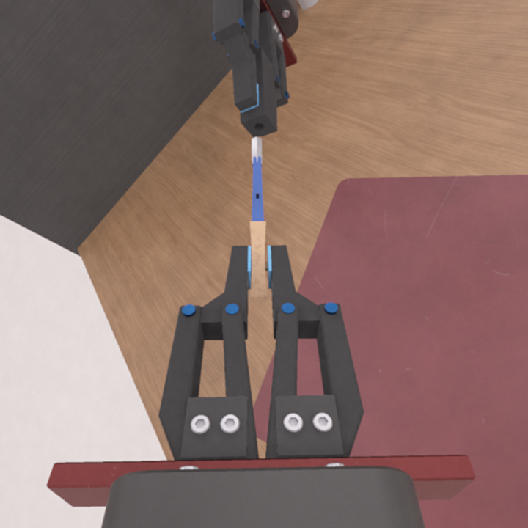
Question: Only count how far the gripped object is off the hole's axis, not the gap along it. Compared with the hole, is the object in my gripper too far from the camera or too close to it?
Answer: It's too close to the camera.
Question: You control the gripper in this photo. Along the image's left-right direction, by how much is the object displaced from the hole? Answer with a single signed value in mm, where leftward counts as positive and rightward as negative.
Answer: +1.5 mm
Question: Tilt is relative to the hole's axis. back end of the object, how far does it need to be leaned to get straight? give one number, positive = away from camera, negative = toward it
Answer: +2°
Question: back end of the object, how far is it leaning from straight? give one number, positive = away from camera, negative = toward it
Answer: -2°
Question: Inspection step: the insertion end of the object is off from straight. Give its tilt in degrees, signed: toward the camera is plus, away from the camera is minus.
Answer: -2°
